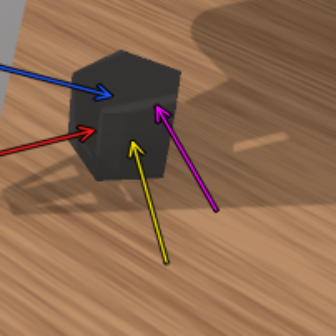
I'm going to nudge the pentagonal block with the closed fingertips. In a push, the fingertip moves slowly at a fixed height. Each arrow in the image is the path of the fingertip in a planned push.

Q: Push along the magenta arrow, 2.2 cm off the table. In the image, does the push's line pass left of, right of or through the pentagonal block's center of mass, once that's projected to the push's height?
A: Right of it

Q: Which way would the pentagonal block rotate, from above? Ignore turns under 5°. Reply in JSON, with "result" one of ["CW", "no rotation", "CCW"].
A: {"result": "CCW"}
